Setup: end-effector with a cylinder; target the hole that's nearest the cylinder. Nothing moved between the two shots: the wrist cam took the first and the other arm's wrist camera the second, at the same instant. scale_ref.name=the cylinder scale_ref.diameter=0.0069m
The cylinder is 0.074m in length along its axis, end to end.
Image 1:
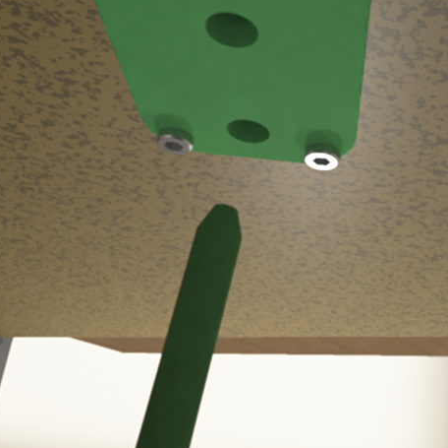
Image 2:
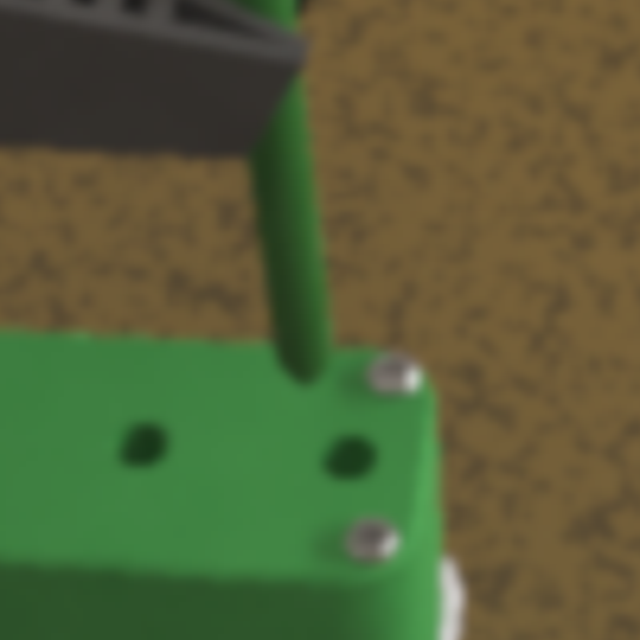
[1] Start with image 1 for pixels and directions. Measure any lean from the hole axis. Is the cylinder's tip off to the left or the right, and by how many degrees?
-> The right, 3.7°

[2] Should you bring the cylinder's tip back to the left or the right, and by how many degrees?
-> The left, 3.7°

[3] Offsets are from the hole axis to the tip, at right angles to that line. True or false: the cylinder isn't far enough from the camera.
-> True

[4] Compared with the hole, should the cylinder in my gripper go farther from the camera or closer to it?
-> It should go farther from the camera.

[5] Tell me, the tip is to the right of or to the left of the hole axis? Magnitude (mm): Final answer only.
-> Left, 1 mm

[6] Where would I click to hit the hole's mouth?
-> (248,131)

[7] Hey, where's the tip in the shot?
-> (225,209)

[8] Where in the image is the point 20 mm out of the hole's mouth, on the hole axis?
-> (227,243)

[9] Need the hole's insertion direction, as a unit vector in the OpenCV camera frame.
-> [0.09, -0.89, 0.44]

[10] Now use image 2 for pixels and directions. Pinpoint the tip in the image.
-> (307,373)

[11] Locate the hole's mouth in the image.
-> (348,457)

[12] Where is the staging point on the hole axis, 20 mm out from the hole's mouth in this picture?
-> (338,350)

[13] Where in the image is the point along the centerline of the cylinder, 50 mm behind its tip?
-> (267,76)

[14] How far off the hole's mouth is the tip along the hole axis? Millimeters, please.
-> 16 mm

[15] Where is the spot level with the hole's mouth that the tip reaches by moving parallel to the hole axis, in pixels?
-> (316,458)

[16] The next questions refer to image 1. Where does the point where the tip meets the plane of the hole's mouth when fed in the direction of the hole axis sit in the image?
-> (243,118)
